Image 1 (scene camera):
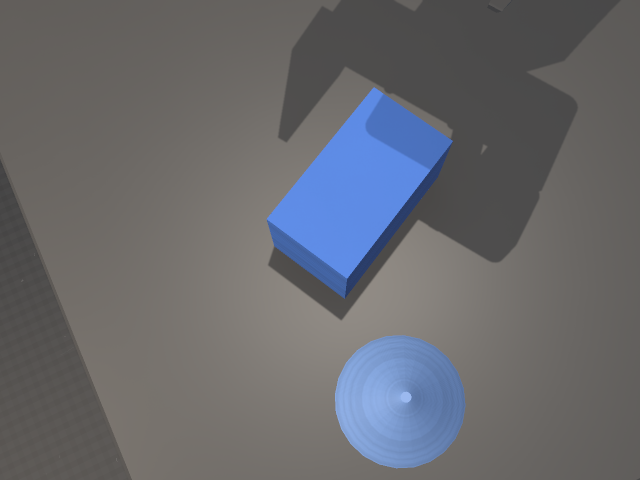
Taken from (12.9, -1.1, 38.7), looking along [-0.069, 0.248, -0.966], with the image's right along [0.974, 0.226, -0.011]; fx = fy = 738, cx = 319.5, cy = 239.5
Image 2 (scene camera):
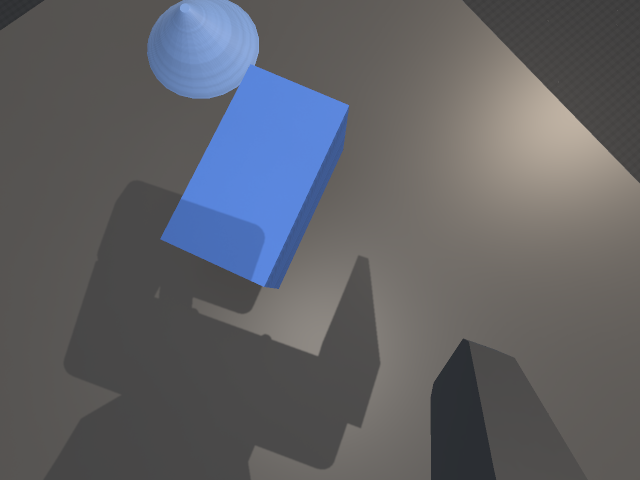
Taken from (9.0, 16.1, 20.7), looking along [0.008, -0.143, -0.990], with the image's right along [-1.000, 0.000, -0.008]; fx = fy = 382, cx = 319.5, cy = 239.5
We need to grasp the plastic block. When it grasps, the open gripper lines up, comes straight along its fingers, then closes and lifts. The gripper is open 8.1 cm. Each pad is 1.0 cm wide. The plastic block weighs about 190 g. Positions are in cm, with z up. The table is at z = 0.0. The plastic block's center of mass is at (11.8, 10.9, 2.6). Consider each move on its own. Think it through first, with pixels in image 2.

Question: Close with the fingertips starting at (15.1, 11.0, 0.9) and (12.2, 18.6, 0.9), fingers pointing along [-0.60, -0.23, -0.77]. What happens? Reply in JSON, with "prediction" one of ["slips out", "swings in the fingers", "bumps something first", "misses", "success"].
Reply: Open fingertips: (209, 198) and (259, 343)
Their height above the table: 0.9 cm
Way in: clear.
The fingers overlap it by 3.0 cm from their tips.
They meet a corner or a slope.
That's too steep for friction to hold.
Answer: {"prediction": "slips out"}

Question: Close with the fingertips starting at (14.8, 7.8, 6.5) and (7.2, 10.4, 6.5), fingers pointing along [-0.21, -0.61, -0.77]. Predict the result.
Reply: Open fingertips: (177, 84) and (368, 147)
Their height above the table: 6.5 cm
Way in: clear.
Between the pads: nothing. They close 1.3 cm short of it.
Answer: The fingers miss it, and close on air.

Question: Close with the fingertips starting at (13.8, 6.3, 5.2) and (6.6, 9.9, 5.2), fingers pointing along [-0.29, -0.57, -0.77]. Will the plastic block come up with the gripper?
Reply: Open fingertips: (211, 69) and (378, 147)
Their height above the table: 5.2 cm
Way in: clear.
The fingers overlap it by 0.3 cm from their tips.
Width at the pads: 4.7 cm
Once gripped, the pads press on it head-on.
Weight: about 190 g
Center of mass: (265, 187)
The pads can hold that.
Answer: Yes

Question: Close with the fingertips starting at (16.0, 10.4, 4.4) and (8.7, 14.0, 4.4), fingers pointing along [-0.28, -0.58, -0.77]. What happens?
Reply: Open fingertips: (165, 165) and (328, 244)
Their height above the table: 4.4 cm
Way in: clear.
The fingers overlap it by 1.5 cm from their tips.
Width at the pads: 4.7 cm
Once gripped, the pads press on it head-on.
Weight: about 190 g
Center of mass: (265, 187)
The pads can hold that.
Answer: It's held firmly, and lifts cleanly.

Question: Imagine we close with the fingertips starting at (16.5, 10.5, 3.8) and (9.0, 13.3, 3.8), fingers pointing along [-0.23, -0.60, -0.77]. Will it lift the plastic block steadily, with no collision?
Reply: Open fingertips: (159, 171) and (322, 232)
Their height above the table: 3.8 cm
Way in: clear.
The fingers overlap it by 2.3 cm from their tips.
Width at the pads: 4.9 cm
Once gripped, the pads press on it about 5° from head-on.
Weight: about 190 g
Center of mass: (265, 187)
The pads can hold that.
Answer: Yes

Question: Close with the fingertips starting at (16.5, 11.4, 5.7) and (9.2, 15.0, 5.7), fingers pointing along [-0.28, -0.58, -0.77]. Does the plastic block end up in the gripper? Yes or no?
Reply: Open fingertips: (139, 179) and (316, 266)
Their height above the table: 5.7 cm
Way in: clear.
Between the pads: nothing. They close 0.3 cm short of it.
Answer: No
